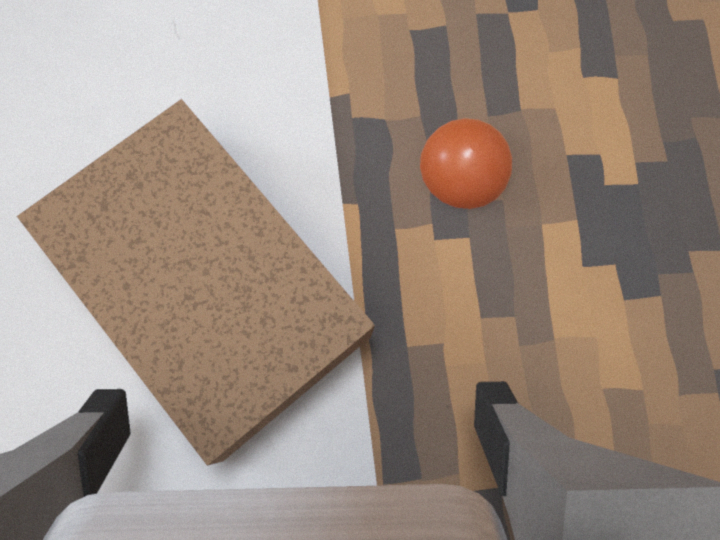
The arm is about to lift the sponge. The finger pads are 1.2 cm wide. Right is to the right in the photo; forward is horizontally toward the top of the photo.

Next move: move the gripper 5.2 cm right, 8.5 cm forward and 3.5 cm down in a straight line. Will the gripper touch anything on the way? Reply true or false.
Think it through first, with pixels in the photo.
Path of the gripper's tip: (303, 408) to (458, 169)
Height above the table: 2.9 cm to -0.7 cm
After 0.9 cm, a finger hits the sponge at (148, 387).
Answer: true
